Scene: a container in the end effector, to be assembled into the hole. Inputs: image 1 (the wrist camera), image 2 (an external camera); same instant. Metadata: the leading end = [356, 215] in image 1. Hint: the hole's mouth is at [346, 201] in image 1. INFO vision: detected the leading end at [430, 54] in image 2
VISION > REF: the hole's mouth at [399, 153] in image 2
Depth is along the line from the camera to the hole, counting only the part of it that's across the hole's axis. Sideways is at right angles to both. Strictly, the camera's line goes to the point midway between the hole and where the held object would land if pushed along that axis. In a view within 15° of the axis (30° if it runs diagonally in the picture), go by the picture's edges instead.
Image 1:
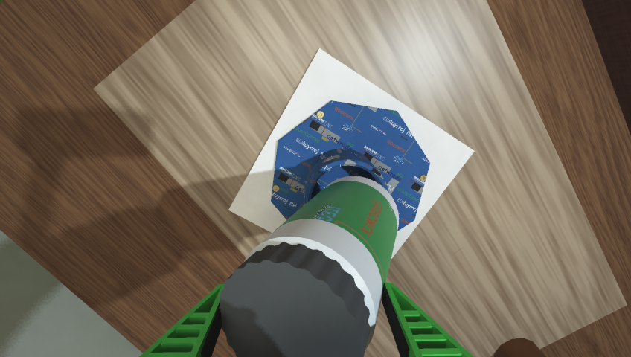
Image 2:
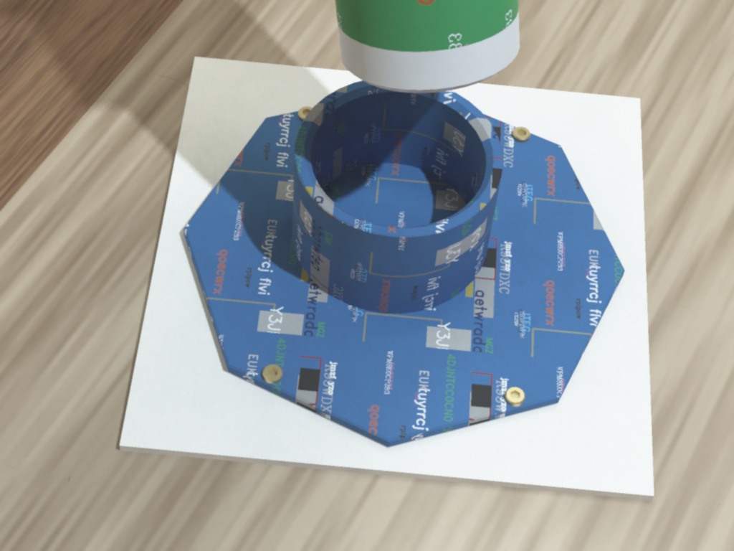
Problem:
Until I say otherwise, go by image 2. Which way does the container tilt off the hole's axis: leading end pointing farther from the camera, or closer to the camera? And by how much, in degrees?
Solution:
Closer, 20°

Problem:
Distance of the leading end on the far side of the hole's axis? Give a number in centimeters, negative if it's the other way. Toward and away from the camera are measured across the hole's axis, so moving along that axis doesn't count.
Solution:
0.34

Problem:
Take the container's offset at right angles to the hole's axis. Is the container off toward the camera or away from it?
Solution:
away

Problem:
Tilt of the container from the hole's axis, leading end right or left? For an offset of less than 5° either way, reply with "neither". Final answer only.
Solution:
Right
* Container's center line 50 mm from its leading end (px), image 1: [333, 252]
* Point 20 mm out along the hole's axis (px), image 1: [350, 211]
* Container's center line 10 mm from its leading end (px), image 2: [428, 23]
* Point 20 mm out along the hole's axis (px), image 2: [403, 110]
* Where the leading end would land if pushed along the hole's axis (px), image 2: [418, 147]
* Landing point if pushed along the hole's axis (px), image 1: [347, 192]
